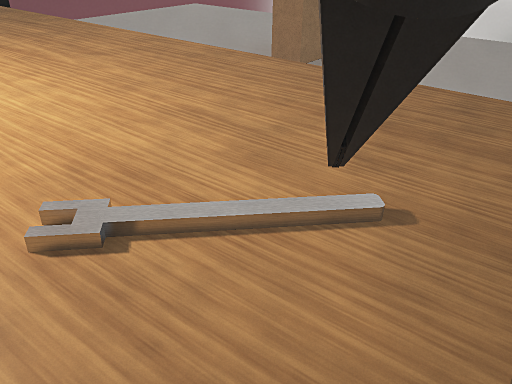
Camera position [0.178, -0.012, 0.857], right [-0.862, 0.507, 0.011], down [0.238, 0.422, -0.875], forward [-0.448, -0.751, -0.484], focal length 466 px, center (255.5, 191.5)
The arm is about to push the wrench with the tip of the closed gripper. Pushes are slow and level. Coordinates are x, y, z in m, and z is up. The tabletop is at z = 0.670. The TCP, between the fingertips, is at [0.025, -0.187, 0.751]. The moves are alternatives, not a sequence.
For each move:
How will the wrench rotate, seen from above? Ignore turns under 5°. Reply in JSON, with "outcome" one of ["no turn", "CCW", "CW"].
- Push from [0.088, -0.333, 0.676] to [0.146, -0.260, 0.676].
{"outcome": "CCW"}
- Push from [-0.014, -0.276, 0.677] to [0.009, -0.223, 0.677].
{"outcome": "CW"}
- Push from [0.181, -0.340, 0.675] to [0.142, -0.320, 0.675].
{"outcome": "no turn"}
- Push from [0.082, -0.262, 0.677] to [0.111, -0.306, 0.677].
{"outcome": "CW"}
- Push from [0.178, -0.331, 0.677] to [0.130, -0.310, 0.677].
{"outcome": "no turn"}
